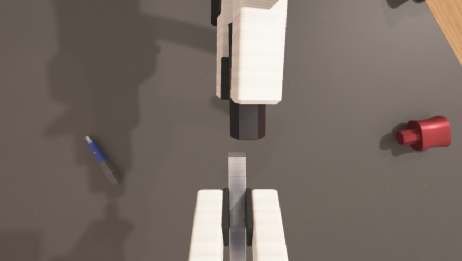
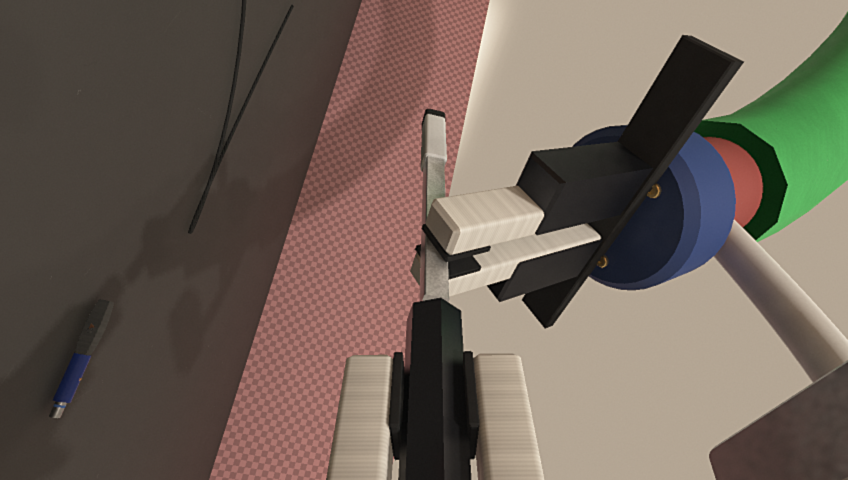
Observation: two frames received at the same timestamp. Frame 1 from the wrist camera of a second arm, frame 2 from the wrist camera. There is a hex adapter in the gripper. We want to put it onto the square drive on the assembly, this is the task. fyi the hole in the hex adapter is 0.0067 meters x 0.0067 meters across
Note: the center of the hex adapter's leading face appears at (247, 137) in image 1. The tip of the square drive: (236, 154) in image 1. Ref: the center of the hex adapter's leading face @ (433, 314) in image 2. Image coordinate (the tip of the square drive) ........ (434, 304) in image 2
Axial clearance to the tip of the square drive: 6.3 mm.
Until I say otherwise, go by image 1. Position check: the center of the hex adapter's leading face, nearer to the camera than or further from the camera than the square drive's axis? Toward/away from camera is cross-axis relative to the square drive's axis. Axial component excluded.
Further

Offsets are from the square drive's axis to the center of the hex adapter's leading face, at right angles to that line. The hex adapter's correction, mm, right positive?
-4 mm

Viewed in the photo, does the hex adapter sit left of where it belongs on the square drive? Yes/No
No

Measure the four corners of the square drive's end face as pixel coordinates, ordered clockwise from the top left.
(228, 152), (245, 152), (245, 157), (227, 157)

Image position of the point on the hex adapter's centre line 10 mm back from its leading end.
(247, 109)

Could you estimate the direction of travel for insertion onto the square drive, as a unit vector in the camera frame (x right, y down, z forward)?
[0.01, 0.98, 0.18]

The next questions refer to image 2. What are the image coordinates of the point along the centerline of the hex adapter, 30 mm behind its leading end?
(433, 447)

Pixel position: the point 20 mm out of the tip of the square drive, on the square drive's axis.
(434, 377)

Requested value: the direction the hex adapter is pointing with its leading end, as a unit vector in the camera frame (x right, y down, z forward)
[0.01, -0.67, 0.74]

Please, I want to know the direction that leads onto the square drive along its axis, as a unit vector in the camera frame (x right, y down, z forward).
[0.01, -0.67, 0.74]

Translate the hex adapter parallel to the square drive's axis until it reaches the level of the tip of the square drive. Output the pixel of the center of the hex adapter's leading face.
(433, 293)

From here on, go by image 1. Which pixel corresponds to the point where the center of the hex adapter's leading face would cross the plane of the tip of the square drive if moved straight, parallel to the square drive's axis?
(247, 153)
